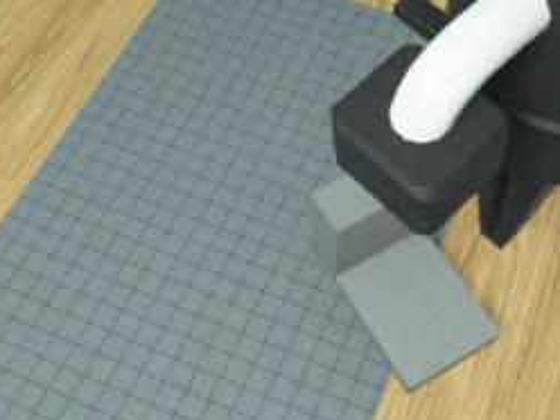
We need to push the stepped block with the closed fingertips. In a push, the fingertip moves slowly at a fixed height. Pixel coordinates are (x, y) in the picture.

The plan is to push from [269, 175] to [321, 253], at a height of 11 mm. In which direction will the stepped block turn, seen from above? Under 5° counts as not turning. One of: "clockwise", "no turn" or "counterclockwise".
counterclockwise
